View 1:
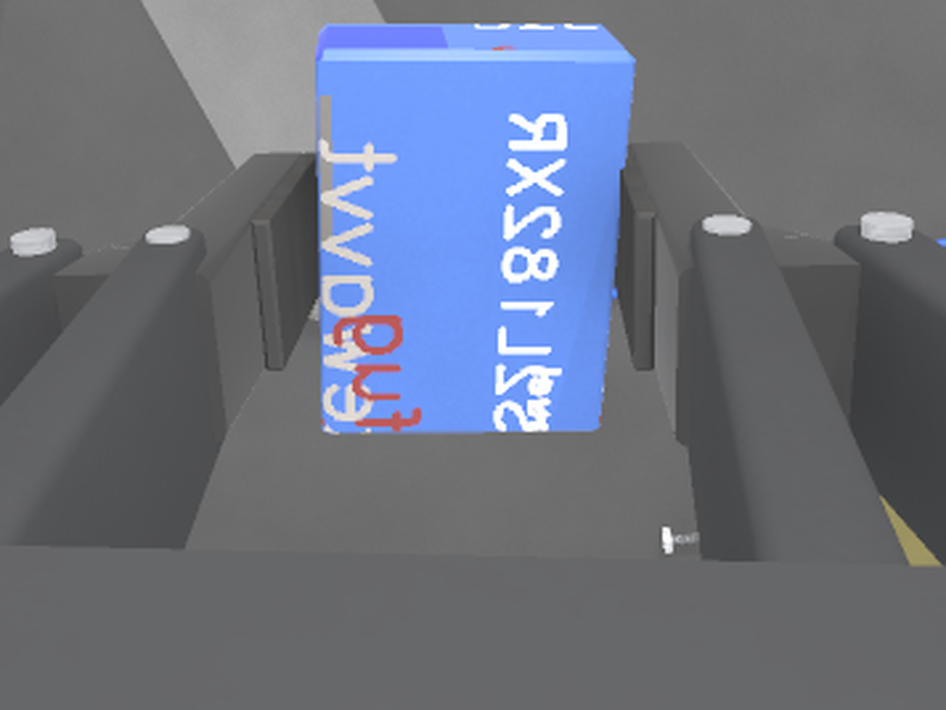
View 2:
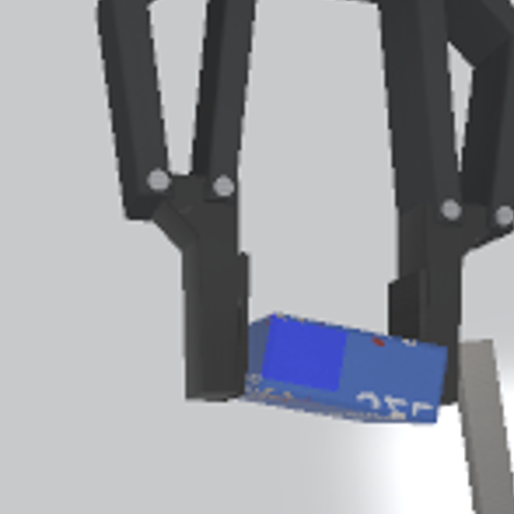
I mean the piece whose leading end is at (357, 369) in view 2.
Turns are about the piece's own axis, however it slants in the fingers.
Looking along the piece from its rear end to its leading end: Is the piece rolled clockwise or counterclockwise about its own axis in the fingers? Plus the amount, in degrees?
Counterclockwise, 8°

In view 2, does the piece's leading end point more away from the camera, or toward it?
Toward
